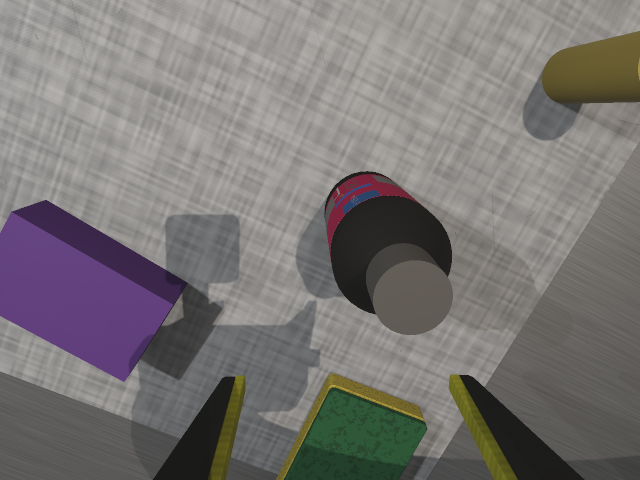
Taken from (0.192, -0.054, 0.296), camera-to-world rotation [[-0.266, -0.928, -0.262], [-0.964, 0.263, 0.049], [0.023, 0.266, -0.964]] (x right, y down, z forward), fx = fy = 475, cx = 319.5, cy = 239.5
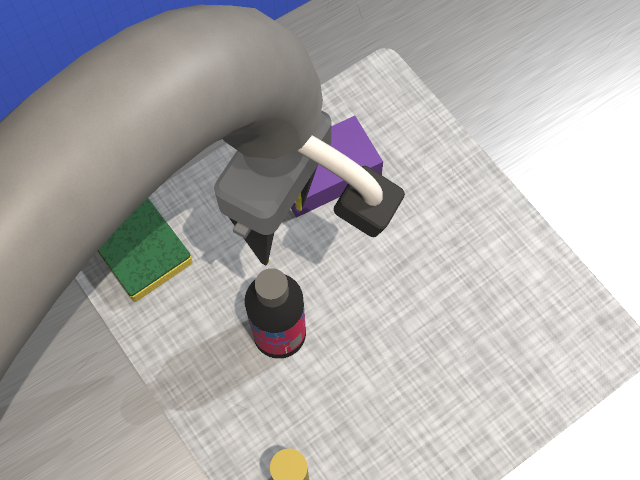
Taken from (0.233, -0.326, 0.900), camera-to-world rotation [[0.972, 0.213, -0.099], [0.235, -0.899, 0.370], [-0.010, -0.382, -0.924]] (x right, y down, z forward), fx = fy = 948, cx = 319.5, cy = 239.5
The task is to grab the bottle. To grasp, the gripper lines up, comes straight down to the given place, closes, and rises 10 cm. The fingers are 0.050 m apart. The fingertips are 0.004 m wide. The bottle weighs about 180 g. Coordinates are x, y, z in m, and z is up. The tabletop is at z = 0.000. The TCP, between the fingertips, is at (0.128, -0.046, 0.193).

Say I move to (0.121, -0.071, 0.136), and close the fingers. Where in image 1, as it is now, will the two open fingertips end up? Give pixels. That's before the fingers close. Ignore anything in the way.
(338, 294) and (475, 294)

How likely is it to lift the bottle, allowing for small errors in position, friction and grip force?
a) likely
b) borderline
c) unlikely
a

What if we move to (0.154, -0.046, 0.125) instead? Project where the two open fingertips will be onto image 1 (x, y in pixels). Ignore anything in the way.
(247, 219) and (382, 219)

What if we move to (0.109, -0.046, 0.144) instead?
(279, 350) and (419, 349)

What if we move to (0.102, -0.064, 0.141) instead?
(334, 351) and (471, 350)

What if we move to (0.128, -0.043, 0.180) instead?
(243, 358) and (426, 357)

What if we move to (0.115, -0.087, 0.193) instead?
(419, 384) and (618, 383)

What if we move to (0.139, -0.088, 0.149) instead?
(378, 245) and (531, 245)

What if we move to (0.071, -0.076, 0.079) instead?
(365, 337) and (464, 337)
